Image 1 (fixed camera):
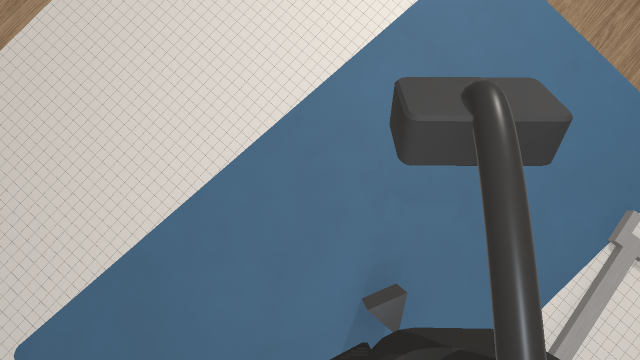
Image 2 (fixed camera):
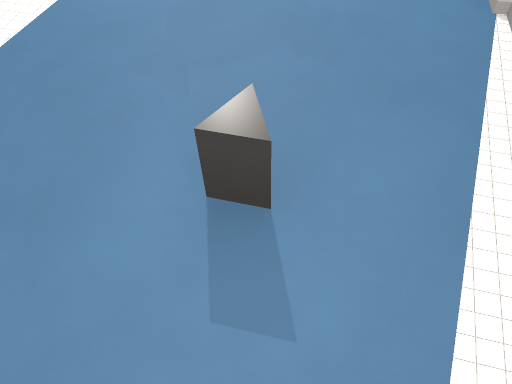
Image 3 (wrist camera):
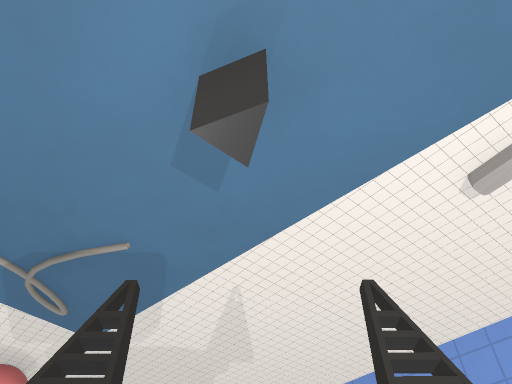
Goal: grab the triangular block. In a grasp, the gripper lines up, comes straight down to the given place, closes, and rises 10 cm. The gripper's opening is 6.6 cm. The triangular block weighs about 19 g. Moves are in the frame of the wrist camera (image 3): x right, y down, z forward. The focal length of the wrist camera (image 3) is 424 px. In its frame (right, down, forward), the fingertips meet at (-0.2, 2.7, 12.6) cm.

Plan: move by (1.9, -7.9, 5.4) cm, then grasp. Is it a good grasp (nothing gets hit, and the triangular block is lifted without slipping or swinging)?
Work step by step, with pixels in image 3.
Open fingertips: (218, 71) and (373, 72)
Their height above the table: 2.0 cm
Way in: clear.
The fingers overlap it by 2.5 cm from their tips.
They meet a corner or a slope.
That's too steep for friction to hold.
Answer: No.

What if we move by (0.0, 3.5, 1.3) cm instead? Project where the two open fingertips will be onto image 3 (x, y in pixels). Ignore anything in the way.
(149, 382) and (350, 381)

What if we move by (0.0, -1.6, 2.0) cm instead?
(154, 225) and (346, 225)

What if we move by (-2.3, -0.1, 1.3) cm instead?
(80, 271) and (281, 271)
